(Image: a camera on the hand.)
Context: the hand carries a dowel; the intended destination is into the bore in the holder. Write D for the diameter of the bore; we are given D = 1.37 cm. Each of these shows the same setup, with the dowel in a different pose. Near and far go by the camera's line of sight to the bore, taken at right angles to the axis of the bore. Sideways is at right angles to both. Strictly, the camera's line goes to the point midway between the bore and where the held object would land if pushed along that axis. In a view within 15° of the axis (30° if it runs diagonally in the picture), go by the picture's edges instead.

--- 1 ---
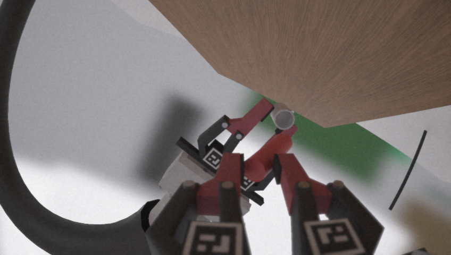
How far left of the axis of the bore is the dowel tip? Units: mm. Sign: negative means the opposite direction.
8.8
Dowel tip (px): [283, 142]
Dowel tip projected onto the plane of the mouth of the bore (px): [278, 132]

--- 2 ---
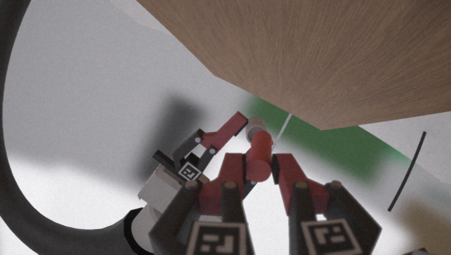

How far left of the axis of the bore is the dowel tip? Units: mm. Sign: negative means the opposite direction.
-3.1
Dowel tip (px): [262, 139]
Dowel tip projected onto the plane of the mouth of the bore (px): [261, 135]
